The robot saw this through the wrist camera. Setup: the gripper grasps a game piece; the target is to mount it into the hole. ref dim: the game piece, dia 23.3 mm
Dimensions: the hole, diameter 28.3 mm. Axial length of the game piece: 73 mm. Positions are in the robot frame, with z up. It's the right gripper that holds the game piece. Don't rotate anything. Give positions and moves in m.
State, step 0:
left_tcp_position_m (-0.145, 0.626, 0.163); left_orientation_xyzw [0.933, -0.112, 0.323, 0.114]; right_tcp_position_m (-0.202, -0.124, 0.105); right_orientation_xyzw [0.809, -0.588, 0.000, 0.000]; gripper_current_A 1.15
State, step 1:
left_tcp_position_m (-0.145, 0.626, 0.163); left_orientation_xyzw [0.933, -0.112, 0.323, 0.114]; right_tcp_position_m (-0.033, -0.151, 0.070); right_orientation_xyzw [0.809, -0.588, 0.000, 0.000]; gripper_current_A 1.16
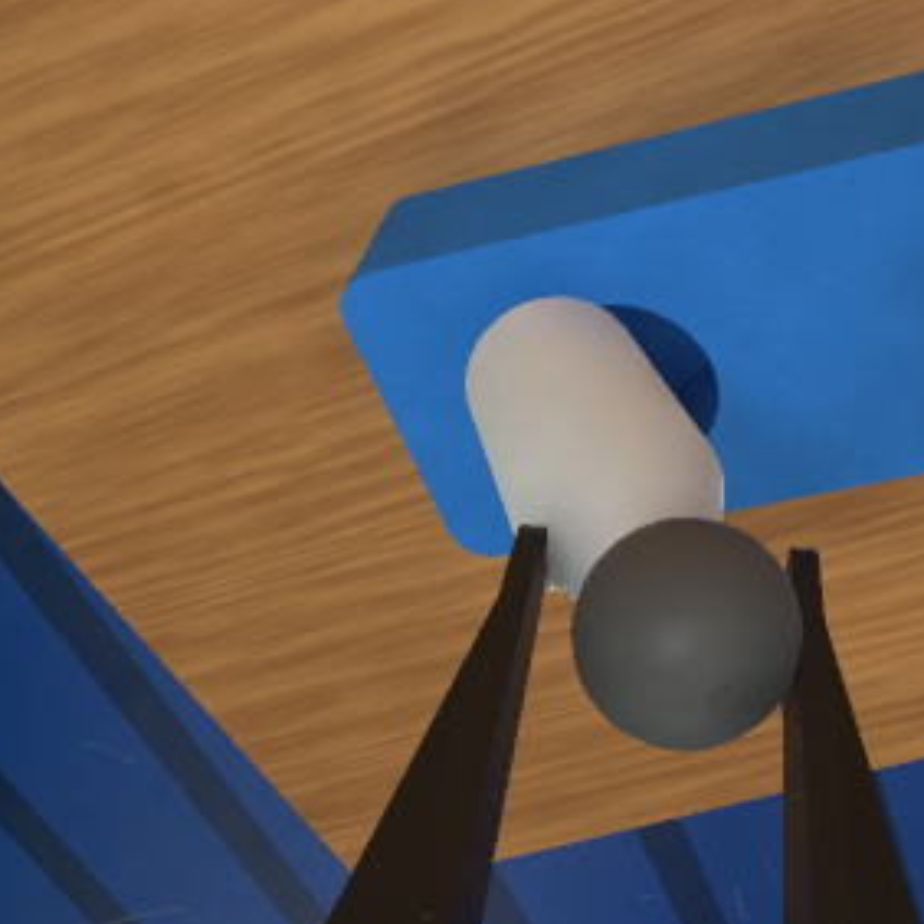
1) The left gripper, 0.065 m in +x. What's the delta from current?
(0.065, 0.000, 0.000)
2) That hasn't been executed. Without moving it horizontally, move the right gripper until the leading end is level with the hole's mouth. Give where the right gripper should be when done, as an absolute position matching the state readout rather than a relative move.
(-0.033, -0.151, 0.066)
